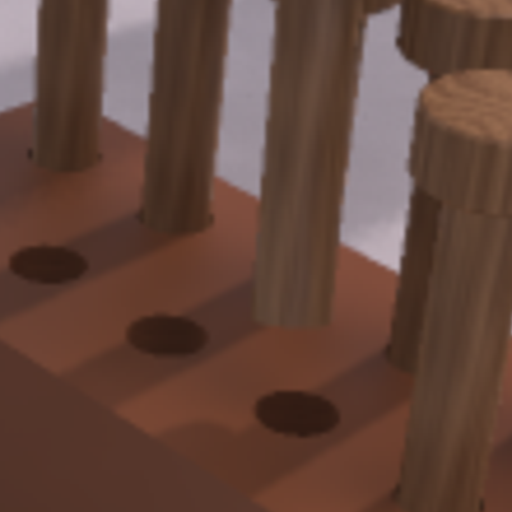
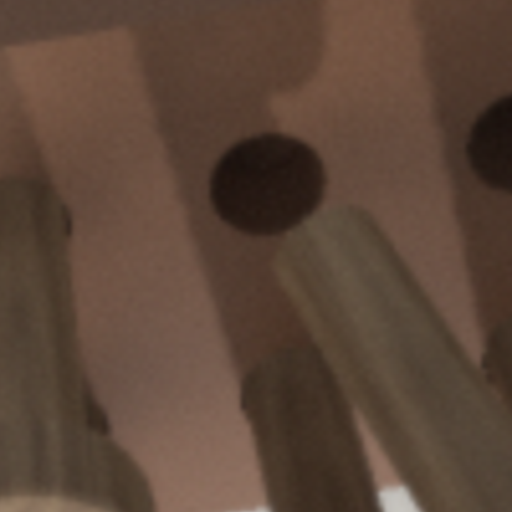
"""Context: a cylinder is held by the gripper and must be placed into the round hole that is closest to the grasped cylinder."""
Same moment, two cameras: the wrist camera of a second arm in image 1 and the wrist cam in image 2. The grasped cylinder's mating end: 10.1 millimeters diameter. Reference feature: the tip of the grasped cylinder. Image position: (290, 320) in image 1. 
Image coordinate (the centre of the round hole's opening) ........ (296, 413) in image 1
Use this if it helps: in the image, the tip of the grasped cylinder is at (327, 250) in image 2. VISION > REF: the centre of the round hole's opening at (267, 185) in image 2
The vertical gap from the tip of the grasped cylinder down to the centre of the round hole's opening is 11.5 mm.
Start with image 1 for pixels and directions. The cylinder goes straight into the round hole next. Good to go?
Not yet. Tilt the cylinder's tail end 18.5° towards the camera, pivoting on its tip. Shift the cylinder 2.2 mm right and 3.0 mm towards the camera. Then guide it straight in.
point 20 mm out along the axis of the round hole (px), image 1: (314, 272)
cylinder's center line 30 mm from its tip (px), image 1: (312, 74)
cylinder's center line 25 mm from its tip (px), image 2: (458, 452)
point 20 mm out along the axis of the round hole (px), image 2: (301, 302)
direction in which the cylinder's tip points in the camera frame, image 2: [-0.31, -0.61, 0.73]
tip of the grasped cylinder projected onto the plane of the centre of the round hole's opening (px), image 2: (306, 186)
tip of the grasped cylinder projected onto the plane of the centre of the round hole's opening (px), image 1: (281, 399)
